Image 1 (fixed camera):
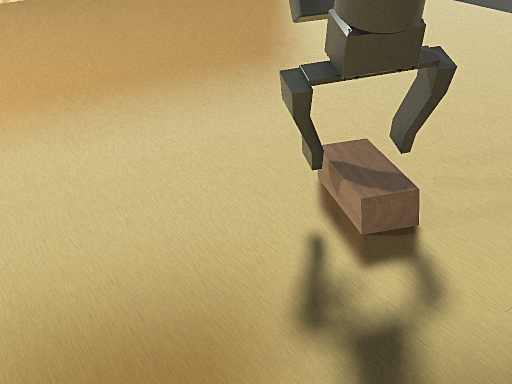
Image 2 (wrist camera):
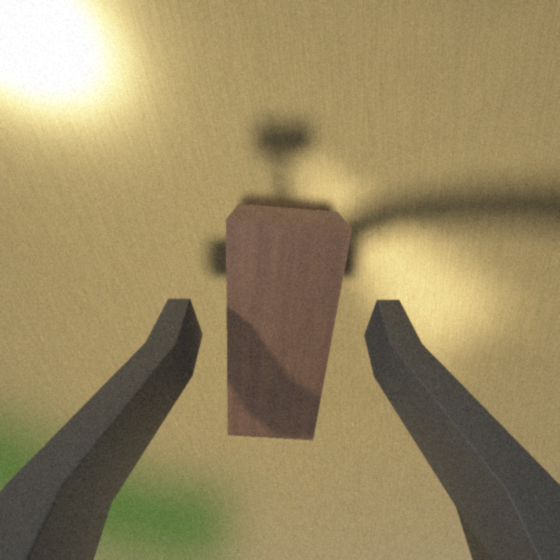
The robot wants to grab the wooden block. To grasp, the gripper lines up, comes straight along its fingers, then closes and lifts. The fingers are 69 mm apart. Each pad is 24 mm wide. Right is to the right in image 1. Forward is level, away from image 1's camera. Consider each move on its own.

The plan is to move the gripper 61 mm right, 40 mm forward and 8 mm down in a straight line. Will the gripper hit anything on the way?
Yes.

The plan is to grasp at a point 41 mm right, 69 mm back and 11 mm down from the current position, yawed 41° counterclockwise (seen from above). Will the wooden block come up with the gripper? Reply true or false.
false

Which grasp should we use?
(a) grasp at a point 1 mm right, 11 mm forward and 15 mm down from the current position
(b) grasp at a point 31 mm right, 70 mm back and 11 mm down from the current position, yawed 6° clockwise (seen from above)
(a)

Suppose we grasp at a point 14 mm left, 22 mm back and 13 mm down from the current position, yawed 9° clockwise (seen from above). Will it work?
No.

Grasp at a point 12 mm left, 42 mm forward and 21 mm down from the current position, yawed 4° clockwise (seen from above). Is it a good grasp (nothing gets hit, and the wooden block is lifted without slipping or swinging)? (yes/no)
yes

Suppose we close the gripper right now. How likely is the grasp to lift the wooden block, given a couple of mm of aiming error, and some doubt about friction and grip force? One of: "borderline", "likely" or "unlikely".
borderline

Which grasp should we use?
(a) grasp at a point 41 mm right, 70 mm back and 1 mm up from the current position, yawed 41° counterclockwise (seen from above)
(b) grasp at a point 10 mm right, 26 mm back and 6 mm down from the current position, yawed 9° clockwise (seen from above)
(b)
